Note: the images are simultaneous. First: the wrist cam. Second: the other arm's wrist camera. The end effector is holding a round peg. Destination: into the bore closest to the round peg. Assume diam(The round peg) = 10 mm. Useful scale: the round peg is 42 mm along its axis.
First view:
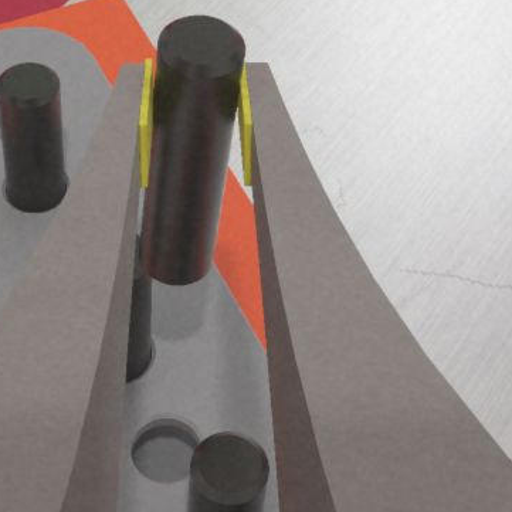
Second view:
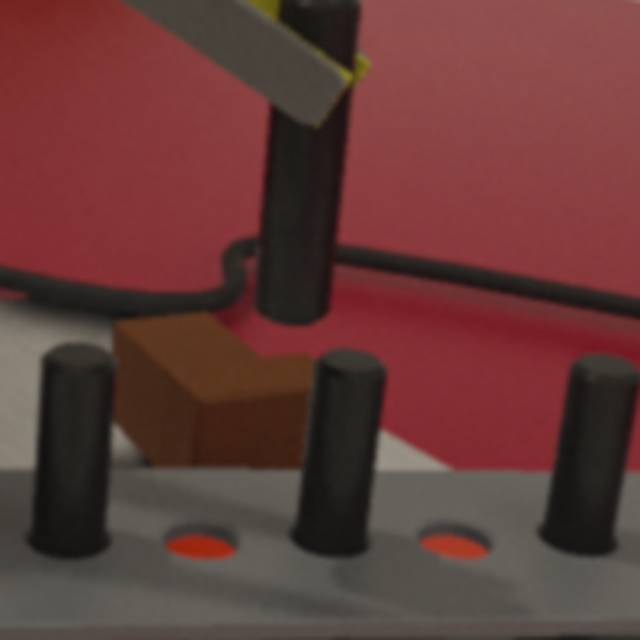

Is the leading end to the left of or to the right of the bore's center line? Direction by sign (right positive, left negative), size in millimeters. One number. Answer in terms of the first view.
0.2
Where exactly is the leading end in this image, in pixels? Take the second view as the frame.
[290, 313]
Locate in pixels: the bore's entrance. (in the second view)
[201, 537]
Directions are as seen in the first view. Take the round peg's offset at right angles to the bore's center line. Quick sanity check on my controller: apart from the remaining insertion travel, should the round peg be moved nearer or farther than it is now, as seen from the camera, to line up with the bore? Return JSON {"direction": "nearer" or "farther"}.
{"direction": "nearer"}
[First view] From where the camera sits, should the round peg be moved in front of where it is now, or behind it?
in front
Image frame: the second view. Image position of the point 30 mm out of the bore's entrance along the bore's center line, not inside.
[219, 332]
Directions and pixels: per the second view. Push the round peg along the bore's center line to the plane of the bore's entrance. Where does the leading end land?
[265, 553]
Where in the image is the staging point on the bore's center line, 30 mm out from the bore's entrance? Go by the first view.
[171, 336]
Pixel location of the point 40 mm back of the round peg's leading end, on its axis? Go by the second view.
[320, 4]
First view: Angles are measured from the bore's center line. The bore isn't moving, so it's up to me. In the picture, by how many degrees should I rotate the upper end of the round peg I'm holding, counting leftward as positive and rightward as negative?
3°
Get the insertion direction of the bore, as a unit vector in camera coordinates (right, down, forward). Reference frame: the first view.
[-0.06, 0.70, 0.71]
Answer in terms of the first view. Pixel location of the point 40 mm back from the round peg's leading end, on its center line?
[201, 50]
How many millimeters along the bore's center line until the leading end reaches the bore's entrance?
34.5 mm
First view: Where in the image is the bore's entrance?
[166, 448]
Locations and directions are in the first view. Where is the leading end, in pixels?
[175, 259]
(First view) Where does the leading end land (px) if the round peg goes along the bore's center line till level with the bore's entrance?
[169, 393]
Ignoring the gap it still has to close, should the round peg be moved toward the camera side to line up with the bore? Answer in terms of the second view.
No
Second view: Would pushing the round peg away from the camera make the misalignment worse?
No
